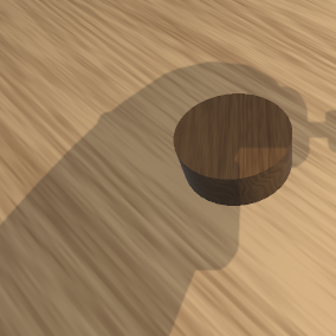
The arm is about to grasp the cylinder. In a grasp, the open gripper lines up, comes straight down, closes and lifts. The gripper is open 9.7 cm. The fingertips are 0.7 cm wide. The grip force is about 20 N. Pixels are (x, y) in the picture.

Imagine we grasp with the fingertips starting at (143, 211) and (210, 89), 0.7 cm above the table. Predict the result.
A finger catches its edge, and pushes it aside.
